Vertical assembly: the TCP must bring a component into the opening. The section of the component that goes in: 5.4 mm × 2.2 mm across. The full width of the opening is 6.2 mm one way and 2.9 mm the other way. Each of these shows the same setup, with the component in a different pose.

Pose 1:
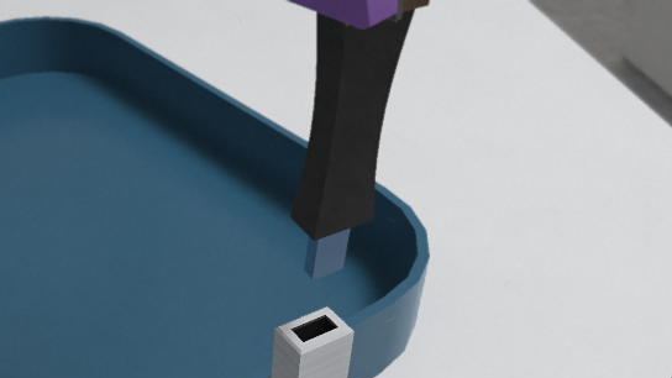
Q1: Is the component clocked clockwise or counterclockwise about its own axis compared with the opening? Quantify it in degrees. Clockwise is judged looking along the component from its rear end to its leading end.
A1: clockwise, 1°
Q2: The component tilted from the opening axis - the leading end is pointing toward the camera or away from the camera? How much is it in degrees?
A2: away, 3°
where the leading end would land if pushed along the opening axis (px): (316, 328)
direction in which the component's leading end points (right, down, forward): [-0.05, 0.72, 0.69]
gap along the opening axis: 11.5 mm

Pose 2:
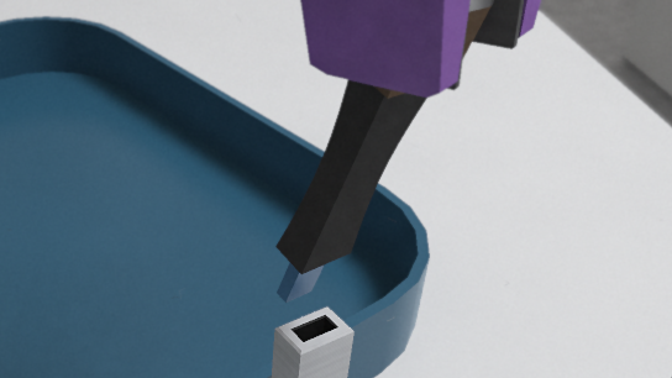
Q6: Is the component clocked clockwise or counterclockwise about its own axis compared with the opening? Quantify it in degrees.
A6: counterclockwise, 7°
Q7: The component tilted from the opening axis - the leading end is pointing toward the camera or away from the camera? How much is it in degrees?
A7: away, 7°
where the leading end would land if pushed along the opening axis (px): (291, 322)
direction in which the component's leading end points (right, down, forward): [-0.25, 0.63, 0.74]
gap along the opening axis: 6.1 mm

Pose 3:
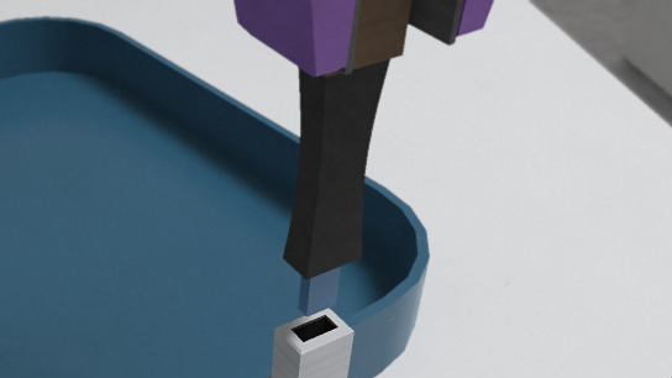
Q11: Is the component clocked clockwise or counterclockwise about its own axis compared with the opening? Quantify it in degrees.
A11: 0°
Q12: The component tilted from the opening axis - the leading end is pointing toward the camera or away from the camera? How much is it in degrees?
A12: 0°
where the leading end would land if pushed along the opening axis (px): (314, 328)
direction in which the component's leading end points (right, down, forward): [-0.02, 0.75, 0.66]
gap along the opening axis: 4.2 mm

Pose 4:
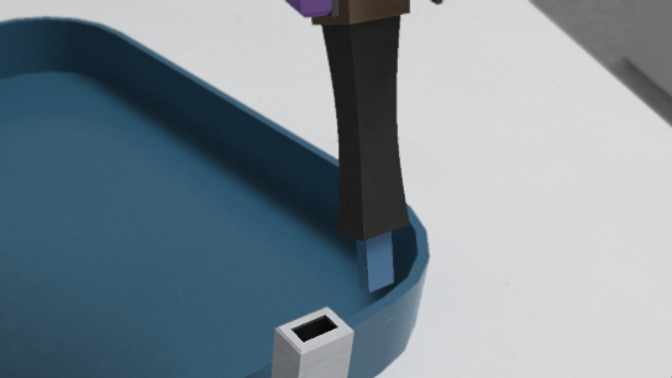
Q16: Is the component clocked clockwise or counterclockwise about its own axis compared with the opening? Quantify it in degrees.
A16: counterclockwise, 5°
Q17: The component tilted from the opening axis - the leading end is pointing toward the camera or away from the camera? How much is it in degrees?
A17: toward, 18°
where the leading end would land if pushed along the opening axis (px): (374, 300)
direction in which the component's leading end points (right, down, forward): [0.12, 0.92, 0.37]
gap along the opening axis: 2.9 mm
